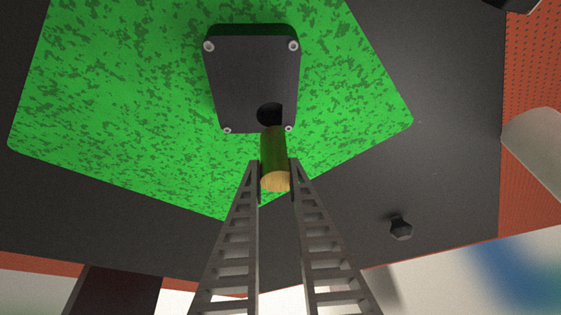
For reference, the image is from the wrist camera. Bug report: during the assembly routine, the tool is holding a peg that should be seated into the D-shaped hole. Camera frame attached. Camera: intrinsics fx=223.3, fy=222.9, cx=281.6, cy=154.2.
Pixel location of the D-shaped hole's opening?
(272, 115)

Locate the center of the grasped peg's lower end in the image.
(275, 137)

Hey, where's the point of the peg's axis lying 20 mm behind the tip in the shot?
(277, 158)

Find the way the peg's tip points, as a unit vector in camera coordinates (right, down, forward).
[-0.07, -0.75, 0.66]

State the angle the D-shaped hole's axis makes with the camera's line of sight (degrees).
39

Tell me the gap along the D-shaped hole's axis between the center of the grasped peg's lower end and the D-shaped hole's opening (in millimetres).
25

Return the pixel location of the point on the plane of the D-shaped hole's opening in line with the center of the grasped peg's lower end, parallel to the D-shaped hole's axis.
(274, 115)

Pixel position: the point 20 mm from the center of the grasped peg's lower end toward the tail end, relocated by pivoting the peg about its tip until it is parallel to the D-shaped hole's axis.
(277, 158)

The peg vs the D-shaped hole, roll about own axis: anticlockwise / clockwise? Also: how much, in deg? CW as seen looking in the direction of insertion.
2 degrees anticlockwise
